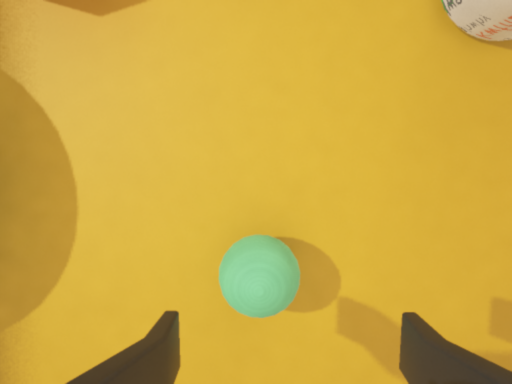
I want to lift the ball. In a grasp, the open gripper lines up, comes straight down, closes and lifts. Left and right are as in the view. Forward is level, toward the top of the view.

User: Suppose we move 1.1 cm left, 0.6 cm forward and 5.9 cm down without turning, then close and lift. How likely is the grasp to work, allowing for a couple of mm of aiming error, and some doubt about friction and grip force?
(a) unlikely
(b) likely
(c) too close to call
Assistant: c

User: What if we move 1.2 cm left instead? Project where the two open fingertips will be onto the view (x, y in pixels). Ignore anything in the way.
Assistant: (146, 339) and (366, 341)

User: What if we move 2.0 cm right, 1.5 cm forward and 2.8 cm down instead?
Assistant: (242, 270) and (426, 271)

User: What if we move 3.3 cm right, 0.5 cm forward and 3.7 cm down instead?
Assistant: (270, 286) and (444, 287)
